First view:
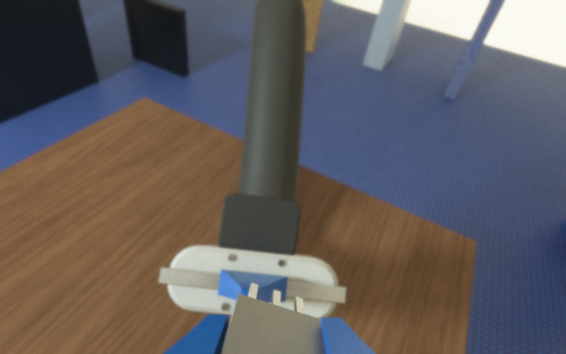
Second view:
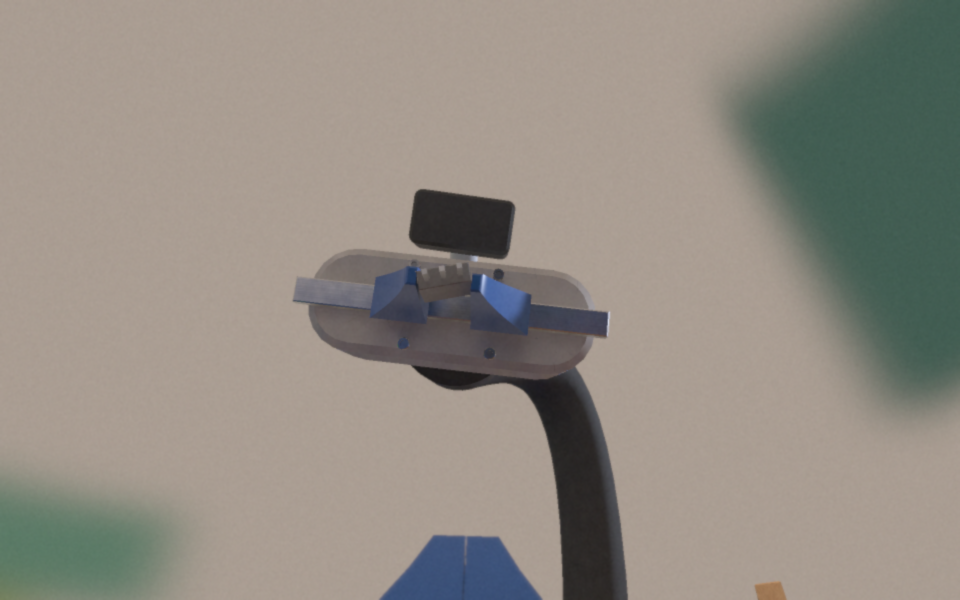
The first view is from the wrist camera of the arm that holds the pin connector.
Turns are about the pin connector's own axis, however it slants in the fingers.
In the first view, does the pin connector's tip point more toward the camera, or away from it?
away

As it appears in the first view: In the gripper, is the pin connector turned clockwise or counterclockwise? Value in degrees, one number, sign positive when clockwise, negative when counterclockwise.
16.8

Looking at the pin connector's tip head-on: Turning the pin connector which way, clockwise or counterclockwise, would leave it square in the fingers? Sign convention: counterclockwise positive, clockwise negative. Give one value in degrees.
-16.8
